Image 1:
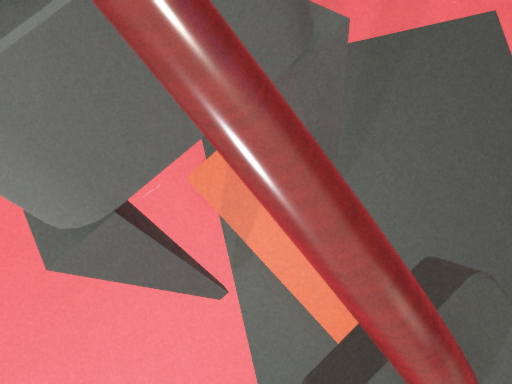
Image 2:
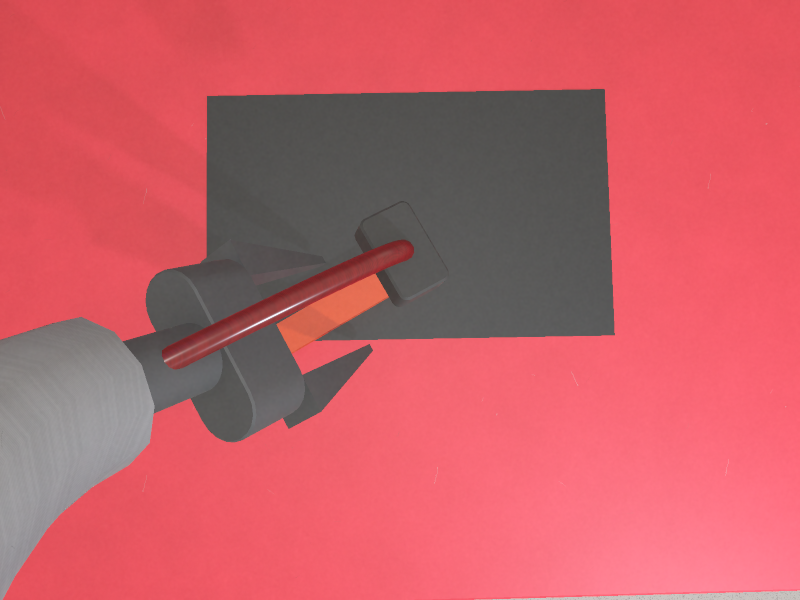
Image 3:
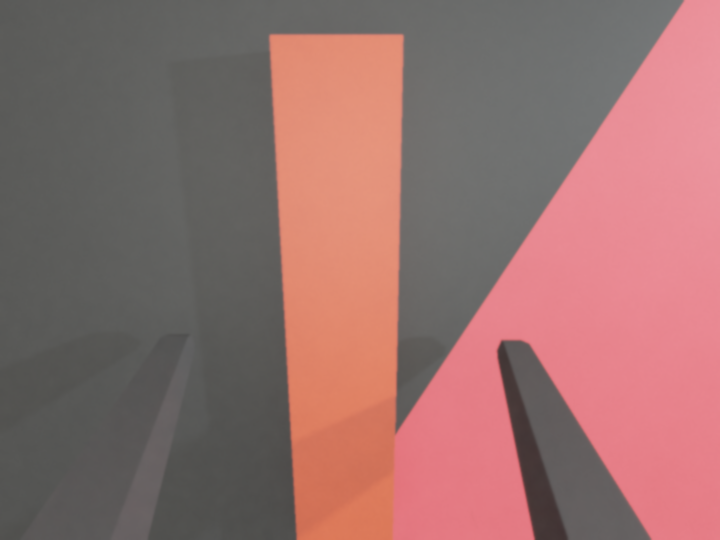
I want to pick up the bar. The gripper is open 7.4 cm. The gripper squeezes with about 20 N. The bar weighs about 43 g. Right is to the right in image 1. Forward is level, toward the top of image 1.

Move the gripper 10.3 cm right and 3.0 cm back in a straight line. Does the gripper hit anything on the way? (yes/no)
yes
